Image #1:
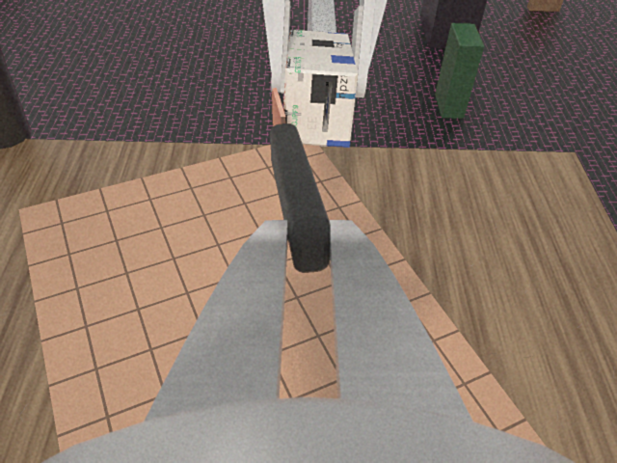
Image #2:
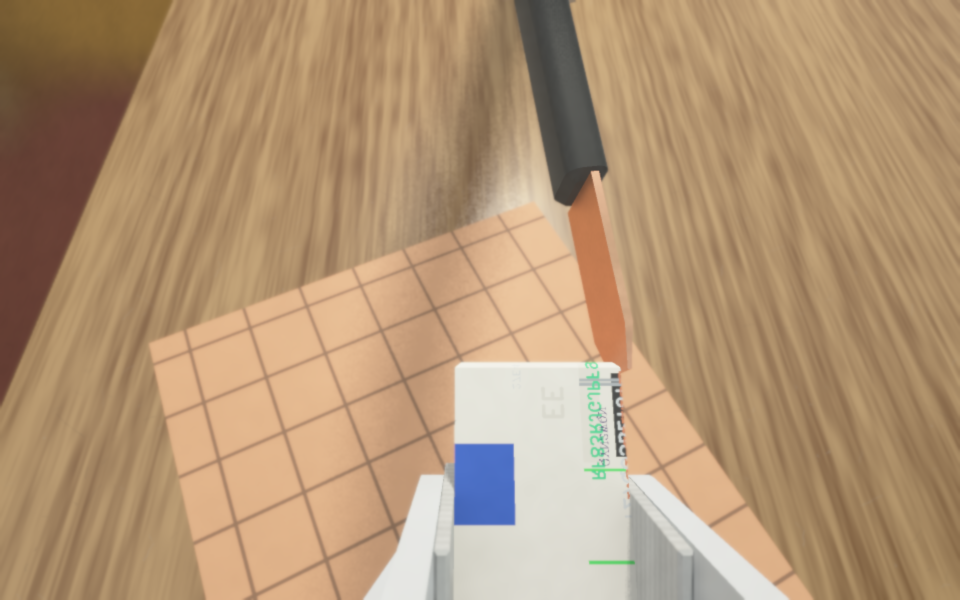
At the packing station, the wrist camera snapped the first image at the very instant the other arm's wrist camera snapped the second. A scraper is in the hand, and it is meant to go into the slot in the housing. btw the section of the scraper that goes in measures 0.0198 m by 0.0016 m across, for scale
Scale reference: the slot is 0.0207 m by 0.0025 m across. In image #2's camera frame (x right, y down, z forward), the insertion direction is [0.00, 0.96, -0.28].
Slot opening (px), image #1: [326, 107]
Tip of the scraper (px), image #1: [273, 106]
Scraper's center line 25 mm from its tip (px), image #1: [279, 129]
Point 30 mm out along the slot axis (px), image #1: [329, 136]
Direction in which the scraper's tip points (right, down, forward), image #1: [-0.14, -0.52, 0.84]
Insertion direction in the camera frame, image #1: [0.00, -0.53, 0.85]
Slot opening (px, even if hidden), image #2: [512, 373]
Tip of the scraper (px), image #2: [620, 372]
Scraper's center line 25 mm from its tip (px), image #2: [595, 254]
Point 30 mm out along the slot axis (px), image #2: [509, 230]
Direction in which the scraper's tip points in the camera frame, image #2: [0.14, 0.95, -0.26]
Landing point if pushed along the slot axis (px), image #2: [620, 373]
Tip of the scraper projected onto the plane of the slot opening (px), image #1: [273, 106]
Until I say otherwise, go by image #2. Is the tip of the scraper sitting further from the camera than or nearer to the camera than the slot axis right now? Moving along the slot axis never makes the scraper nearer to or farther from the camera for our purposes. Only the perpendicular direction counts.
Further
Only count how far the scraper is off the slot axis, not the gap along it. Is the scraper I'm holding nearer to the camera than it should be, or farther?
It's farther than it should be.
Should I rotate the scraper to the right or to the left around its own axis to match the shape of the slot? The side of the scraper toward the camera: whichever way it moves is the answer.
Left
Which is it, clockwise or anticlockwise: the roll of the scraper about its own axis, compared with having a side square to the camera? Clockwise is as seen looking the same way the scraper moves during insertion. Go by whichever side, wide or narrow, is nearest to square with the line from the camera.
Anticlockwise
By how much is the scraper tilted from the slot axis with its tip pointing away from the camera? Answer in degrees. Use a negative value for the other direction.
2
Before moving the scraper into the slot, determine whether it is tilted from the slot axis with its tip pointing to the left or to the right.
Right
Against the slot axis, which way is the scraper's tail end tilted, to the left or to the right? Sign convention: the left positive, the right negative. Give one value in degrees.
8
